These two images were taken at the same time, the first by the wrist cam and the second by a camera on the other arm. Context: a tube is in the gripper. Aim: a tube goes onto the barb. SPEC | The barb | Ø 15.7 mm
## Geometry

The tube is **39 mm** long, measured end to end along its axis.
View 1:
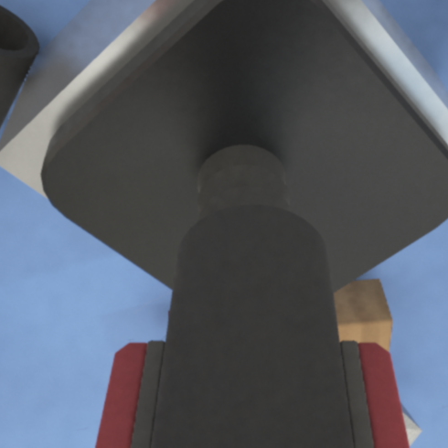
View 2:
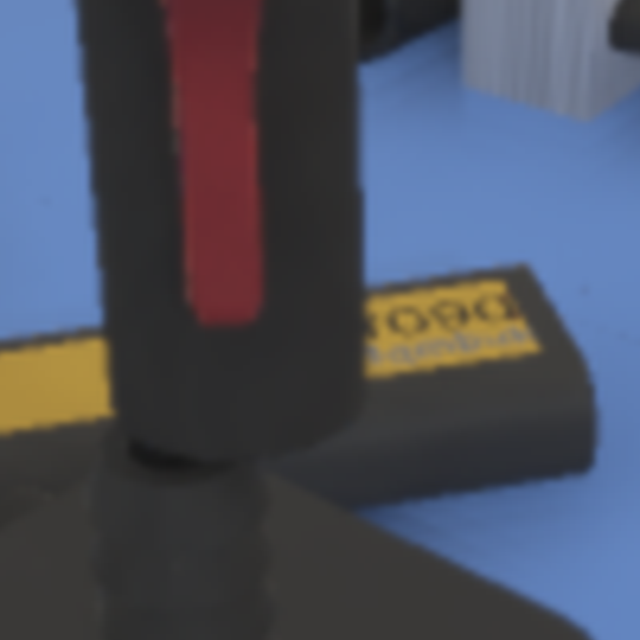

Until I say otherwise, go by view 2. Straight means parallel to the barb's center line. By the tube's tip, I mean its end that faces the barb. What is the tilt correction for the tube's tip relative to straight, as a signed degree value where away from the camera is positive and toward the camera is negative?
+4°
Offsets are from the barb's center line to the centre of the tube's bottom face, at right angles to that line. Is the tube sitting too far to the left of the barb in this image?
No
